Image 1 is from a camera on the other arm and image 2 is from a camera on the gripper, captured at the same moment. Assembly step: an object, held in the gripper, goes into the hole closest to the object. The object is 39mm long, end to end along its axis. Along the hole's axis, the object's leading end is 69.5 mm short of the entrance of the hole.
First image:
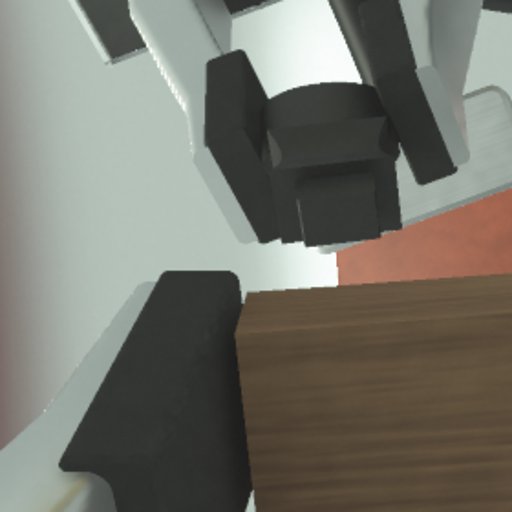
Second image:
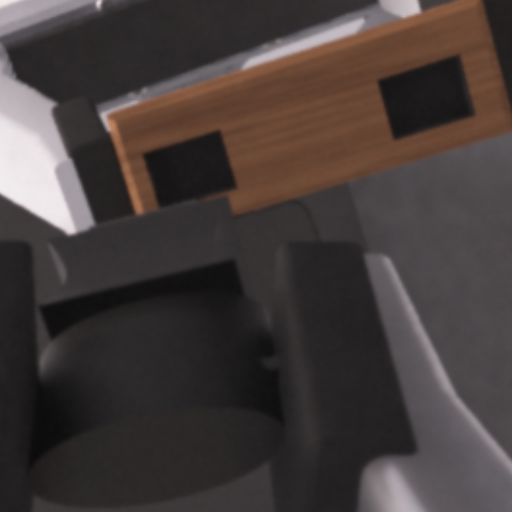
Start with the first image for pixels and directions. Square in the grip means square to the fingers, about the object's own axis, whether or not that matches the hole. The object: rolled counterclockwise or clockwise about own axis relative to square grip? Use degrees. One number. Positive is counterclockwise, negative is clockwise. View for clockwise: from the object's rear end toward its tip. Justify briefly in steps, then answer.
Across its tip, its midline runs from [302, 224] to [376, 215]
Square in the fingers, that would run from [305, 232] to [374, 207]
So it's rolled about 16° counterclockwise
=> +16
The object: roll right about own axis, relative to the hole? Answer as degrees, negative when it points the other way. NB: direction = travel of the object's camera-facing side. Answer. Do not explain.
-3
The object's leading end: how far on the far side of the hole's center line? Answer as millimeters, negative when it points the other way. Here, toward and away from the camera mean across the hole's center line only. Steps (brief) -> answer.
Tip at [339, 220], hole at [357, 365]
Gap along the axis ≈ 69.5 mm
Pushed straight in, it lands at [336, 357]
Its miss has a component of 7.6 px toward the camera
Scale that way ≈ 9.06 px/mm
Offset = 7.6 / 9.06 = 0.8 mm
=> -0.8
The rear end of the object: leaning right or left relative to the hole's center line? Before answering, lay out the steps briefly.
Tip at [339, 220]
30 mm back along its center line: [328, 129]
If it were straight, that would be at [340, 185]
The difference has a component of 12.6 px left
At about 5.78 px/mm, that's 12.6 / 5.78 = 2.2 mm
Its rear end leans asin(2.2 / 30) = 4° that way, so its tip points right
=> left
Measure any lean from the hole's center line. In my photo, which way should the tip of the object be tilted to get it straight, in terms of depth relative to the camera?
Toward the camera
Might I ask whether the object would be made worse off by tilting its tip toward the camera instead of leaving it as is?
No
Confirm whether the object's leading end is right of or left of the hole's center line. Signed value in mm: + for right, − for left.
-2.2
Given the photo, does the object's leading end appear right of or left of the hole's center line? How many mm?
left, 2.2 mm
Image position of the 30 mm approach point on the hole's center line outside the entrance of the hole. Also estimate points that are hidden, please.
[355, 291]
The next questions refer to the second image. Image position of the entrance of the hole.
[189, 171]
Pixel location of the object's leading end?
[153, 246]
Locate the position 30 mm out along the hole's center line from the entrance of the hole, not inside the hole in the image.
[182, 192]
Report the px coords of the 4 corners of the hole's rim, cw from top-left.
[141, 153], [220, 129], [238, 188], [160, 212]
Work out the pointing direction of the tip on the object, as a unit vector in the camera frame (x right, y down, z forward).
[0.04, -0.53, 0.85]
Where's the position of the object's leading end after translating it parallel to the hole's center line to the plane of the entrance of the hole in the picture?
[179, 181]
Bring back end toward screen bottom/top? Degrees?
Toward screen top, 19°
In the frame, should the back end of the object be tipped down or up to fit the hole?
up
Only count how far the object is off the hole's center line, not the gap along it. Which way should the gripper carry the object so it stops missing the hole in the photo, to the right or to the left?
It should carry it to the right.
